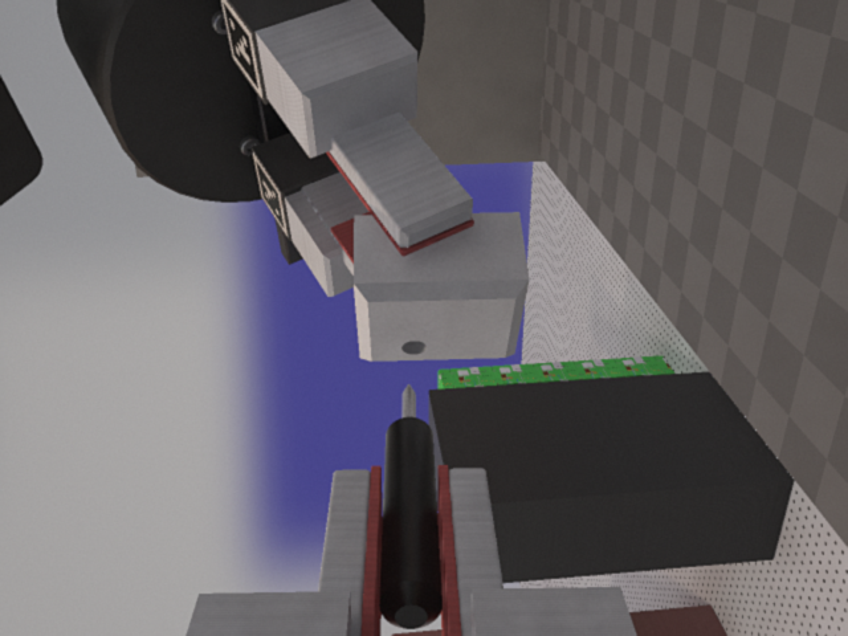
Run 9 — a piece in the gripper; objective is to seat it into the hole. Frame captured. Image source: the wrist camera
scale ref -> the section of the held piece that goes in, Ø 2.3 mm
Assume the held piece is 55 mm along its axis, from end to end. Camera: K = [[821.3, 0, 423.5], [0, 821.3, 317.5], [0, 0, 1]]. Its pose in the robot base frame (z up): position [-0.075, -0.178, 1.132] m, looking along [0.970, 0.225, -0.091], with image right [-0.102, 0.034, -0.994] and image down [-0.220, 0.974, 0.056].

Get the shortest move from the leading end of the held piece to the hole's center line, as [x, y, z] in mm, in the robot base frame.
[0.4, 0.5, -1.2]
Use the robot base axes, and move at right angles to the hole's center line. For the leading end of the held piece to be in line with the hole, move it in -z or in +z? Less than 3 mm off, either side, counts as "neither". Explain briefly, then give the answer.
Move right ≈ 1.2 mm, along [-0.08, 0.00, -1.00]
Move away from the camera ≈ 0.7 mm, along [0.66, 0.75, -0.05]
z: 1.2 × -1.0 + 0.7 × -0.05 = -1.2 mm
Answer: neither
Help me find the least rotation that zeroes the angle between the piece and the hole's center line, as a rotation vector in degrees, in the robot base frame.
[-3, 0, -30]
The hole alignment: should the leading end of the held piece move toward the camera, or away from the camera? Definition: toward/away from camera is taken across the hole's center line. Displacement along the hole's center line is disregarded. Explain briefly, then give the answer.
Tip at (408, 385), hole at (414, 347)
Gap along the axis ≈ 8.2 mm
Pushed straight in, it lands at (407, 345)
Its miss has a component of 2.1 px toward the camera
Scale that way ≈ 3.0 px/mm
Offset = 2.1 / 3.0 = 0.7 mm
Answer: away
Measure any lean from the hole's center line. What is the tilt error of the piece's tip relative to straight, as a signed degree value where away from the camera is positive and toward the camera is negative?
+30°
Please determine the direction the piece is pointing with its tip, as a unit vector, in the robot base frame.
[0.97, -0.21, -0.09]
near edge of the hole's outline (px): (413, 340)
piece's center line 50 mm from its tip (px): (410, 589)
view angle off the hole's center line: 57°
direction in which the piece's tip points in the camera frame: [-0.02, -0.42, 0.91]
